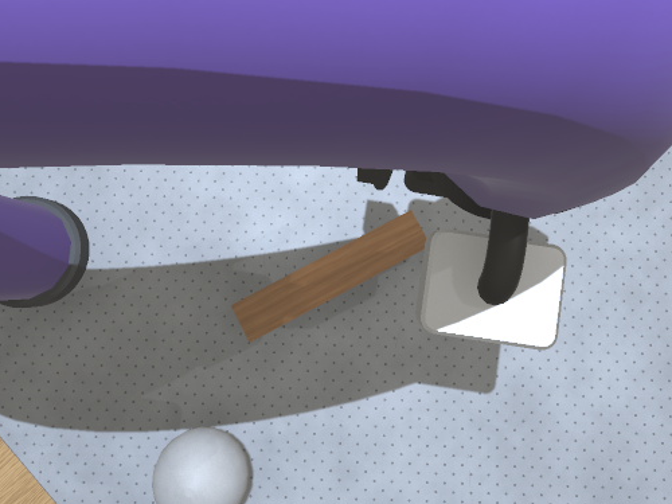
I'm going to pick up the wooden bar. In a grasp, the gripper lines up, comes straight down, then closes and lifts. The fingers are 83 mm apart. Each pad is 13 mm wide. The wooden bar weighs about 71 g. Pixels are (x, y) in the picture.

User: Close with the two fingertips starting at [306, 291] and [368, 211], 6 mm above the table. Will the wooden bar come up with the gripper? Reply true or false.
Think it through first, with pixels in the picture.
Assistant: Way in: a finger hits the wooden bar at [296, 290].
Answer: false
